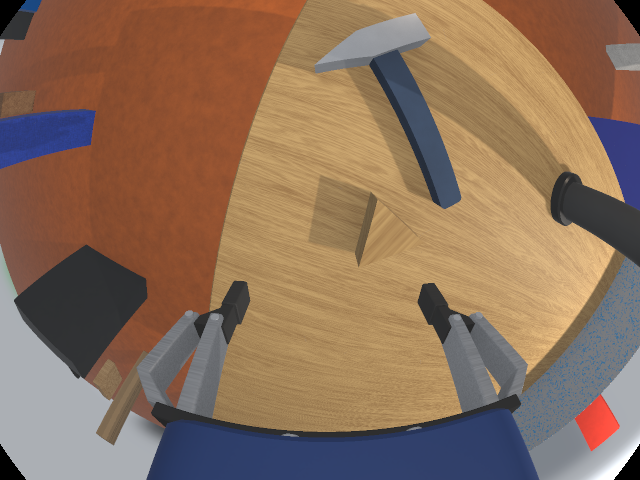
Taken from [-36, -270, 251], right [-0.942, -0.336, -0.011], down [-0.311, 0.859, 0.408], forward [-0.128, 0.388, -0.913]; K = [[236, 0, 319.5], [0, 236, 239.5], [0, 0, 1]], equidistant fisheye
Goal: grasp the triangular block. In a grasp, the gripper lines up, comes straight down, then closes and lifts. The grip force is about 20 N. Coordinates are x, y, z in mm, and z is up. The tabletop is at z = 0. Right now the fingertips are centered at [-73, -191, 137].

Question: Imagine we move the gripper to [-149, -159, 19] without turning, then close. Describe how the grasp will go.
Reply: The fingers miss it, and close on air.

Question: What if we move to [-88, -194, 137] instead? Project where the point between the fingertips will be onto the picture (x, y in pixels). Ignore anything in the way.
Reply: [360, 298]

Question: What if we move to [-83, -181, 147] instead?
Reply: [345, 320]
